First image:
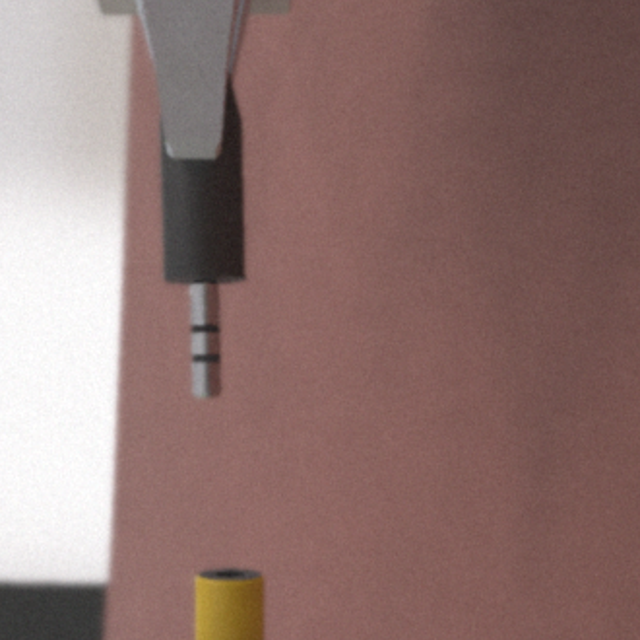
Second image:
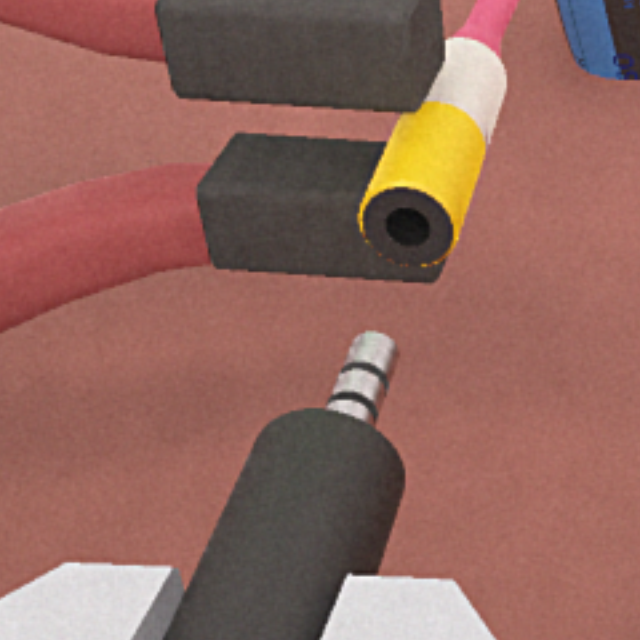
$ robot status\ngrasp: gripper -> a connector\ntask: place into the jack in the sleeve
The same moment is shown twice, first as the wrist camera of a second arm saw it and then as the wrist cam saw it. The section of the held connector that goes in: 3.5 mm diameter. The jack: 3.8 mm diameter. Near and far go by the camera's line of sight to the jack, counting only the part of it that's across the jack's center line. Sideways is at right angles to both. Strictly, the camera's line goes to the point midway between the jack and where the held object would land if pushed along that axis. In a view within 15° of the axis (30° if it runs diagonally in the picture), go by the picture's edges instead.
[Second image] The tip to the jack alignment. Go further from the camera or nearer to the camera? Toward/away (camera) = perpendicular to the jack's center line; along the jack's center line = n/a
further
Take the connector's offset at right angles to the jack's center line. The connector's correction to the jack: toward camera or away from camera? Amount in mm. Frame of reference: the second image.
Away from camera, 3.3 mm.
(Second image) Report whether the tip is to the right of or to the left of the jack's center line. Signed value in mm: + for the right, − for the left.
1.0
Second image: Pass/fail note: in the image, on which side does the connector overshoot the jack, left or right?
Right
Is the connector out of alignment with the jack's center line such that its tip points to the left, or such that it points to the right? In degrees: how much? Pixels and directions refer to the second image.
right, 1 deg
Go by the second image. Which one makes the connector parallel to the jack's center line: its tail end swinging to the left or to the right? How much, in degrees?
right, 1 deg
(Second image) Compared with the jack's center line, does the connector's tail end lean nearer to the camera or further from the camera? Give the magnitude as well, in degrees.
nearer, 1 deg
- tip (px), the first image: (207, 397)
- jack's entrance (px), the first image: (230, 574)
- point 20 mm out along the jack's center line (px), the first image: (229, 408)
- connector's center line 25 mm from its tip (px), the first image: (202, 186)
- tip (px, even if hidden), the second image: (376, 348)
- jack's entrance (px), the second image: (408, 227)
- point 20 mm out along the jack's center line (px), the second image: (355, 366)
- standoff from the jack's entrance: 21.3 mm
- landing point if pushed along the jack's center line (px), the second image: (431, 200)
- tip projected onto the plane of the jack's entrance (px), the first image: (208, 571)
